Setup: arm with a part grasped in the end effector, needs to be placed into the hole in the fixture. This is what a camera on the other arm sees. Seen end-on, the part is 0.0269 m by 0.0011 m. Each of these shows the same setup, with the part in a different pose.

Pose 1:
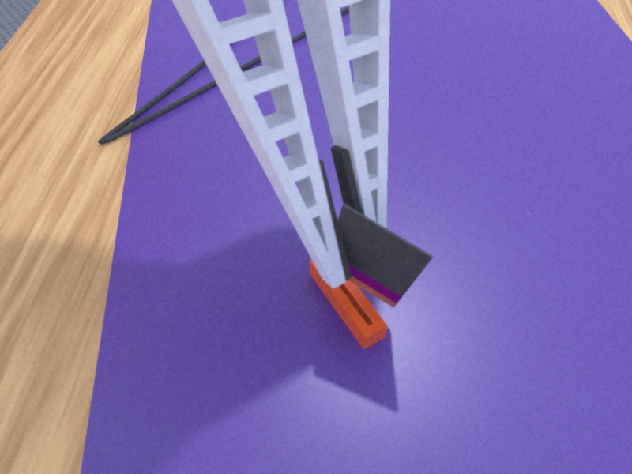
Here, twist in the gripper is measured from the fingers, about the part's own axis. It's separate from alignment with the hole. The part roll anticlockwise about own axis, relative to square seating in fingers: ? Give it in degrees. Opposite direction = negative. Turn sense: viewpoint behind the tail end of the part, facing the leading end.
28
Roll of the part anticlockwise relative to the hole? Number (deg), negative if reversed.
28
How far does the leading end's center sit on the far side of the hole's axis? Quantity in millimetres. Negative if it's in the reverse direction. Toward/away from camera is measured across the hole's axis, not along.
1.6
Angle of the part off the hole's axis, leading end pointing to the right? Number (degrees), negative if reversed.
-8
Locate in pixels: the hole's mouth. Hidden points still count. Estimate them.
[346, 291]
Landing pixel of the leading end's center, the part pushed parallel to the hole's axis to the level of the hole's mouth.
[358, 289]

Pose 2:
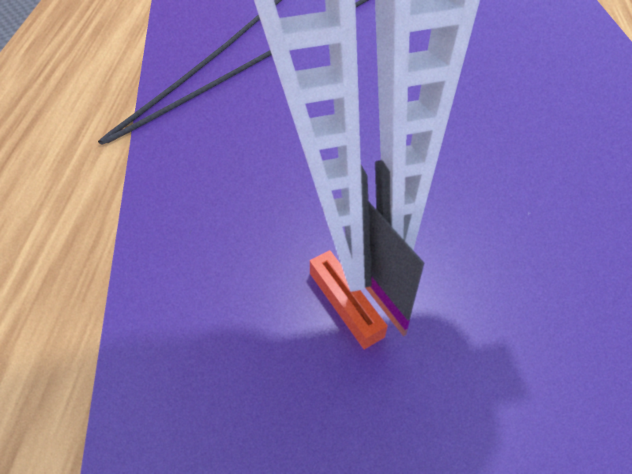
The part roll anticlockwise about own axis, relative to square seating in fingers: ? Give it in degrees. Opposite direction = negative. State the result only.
19
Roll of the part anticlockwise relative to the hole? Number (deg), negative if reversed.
0
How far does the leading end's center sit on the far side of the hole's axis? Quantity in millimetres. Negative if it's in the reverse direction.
-3.3
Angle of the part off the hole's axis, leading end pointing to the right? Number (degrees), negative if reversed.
1
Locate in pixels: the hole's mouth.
[346, 291]
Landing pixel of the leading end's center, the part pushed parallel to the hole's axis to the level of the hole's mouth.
[378, 305]

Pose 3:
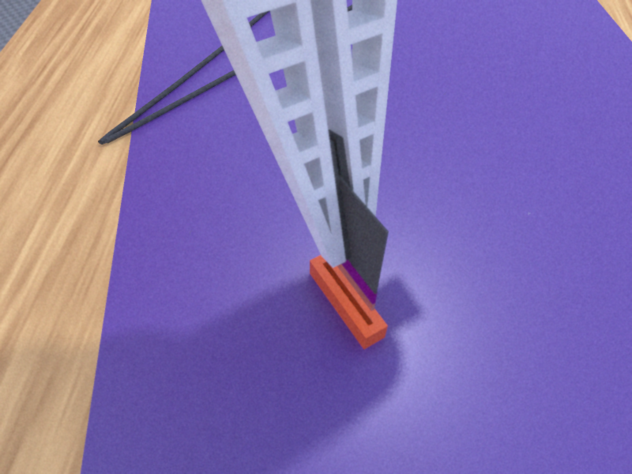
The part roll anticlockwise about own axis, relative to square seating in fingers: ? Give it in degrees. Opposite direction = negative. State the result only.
0
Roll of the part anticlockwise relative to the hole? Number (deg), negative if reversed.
0
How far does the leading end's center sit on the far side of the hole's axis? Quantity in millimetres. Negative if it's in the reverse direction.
0.0
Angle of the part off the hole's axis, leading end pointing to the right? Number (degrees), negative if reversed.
0
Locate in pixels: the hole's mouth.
[346, 291]
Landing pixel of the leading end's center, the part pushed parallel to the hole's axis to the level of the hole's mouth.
[346, 291]

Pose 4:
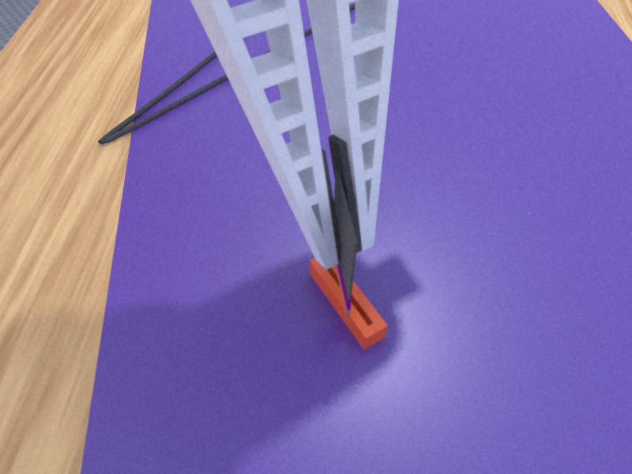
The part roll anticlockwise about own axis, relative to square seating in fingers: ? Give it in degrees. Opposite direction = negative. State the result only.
-22
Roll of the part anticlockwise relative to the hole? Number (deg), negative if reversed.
-22
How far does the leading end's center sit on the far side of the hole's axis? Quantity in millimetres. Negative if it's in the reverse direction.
3.1
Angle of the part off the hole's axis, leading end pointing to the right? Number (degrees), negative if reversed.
0
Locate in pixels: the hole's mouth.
[346, 291]
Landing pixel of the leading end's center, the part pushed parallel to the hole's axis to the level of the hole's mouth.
[339, 282]

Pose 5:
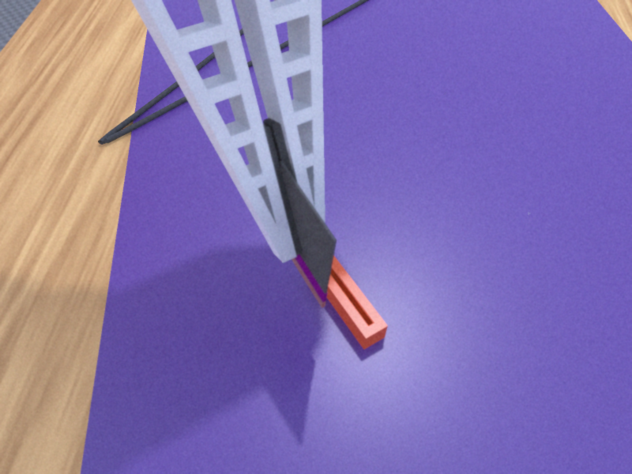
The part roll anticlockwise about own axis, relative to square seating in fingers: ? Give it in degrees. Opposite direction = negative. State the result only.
0
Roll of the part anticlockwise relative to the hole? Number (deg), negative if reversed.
-1
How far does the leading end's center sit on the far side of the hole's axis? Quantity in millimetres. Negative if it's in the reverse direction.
-0.8
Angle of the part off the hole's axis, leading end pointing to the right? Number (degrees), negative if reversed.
-3
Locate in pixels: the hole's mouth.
[346, 291]
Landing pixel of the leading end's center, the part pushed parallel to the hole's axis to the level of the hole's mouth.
[302, 292]

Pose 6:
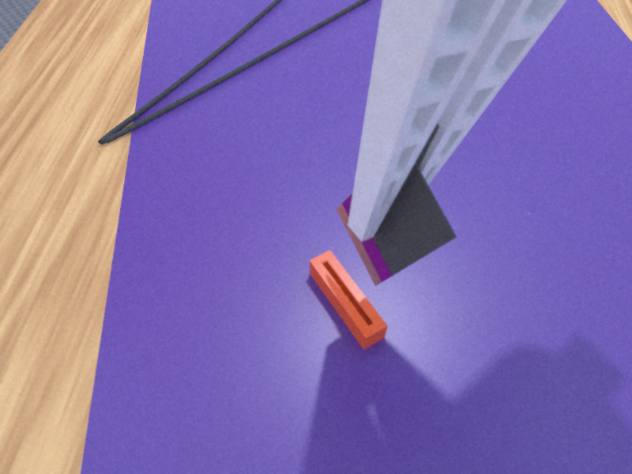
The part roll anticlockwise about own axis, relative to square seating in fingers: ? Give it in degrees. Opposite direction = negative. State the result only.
-2
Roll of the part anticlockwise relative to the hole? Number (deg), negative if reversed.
-1
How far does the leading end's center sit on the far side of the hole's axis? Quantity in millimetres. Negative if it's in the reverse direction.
6.0
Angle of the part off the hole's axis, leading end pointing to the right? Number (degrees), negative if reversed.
-24
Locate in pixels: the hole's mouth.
[346, 291]
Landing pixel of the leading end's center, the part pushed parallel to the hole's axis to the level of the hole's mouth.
[353, 277]

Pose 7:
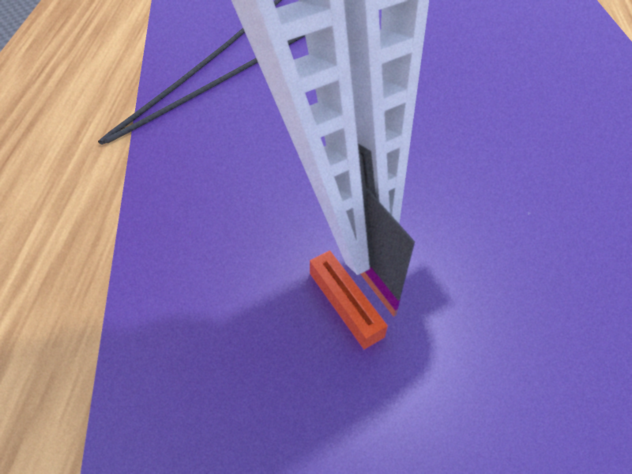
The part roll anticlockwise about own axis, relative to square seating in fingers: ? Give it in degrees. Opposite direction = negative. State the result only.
0
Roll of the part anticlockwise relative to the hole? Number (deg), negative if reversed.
0
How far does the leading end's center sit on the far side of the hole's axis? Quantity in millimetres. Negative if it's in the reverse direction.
2.4
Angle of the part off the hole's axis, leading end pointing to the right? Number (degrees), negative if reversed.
0
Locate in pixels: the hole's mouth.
[346, 291]
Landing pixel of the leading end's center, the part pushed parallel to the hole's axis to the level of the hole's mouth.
[369, 288]

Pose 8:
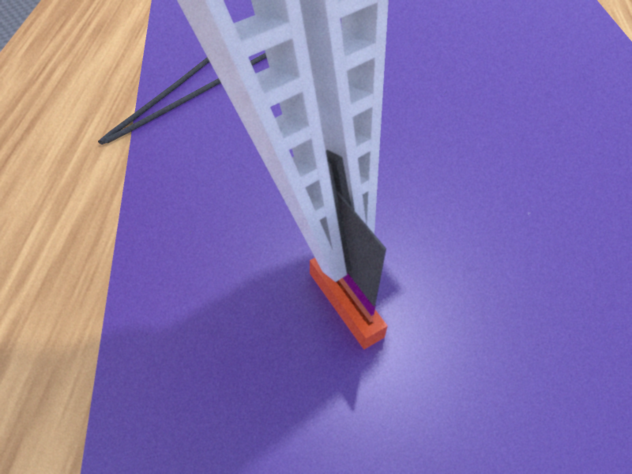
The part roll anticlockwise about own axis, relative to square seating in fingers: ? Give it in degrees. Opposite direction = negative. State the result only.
-6
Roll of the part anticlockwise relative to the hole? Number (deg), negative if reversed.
0
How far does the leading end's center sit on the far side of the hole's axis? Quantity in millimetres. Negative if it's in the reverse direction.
0.0
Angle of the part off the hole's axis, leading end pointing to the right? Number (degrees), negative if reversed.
0
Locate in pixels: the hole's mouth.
[346, 291]
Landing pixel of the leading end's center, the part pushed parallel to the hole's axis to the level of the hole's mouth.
[347, 291]
